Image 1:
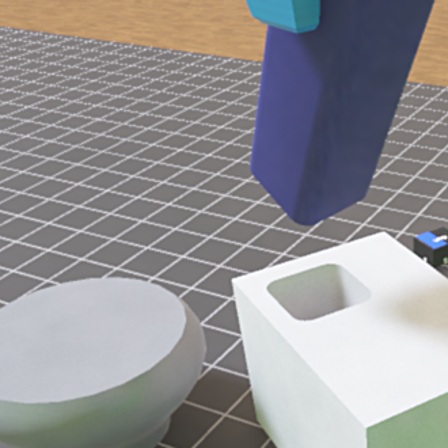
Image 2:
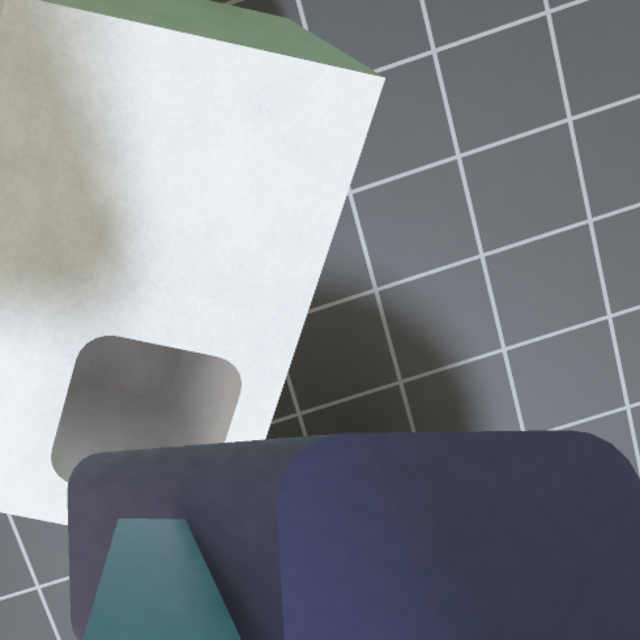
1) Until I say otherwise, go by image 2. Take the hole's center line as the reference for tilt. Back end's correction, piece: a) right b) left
b
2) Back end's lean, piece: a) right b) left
a
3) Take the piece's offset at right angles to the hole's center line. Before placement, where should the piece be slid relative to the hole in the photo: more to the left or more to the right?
It should be slid more to the right.
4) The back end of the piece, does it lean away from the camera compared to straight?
No
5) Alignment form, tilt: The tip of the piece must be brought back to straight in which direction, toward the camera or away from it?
The tip must be brought back 27° toward the camera.
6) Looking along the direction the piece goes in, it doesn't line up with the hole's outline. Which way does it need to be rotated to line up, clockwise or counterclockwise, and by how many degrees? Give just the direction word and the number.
clockwise 12
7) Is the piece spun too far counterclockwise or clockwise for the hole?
Counterclockwise
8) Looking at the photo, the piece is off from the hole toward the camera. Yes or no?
No
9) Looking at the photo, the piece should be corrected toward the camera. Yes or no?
Yes
